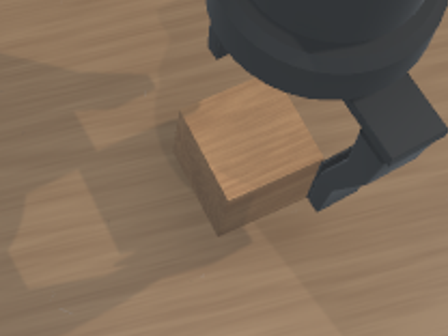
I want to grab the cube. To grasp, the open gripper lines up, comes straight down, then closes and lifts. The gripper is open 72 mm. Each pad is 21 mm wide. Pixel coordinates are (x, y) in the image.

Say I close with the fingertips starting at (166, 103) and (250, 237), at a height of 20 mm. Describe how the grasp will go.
It's held firmly, and lifts cleanly.
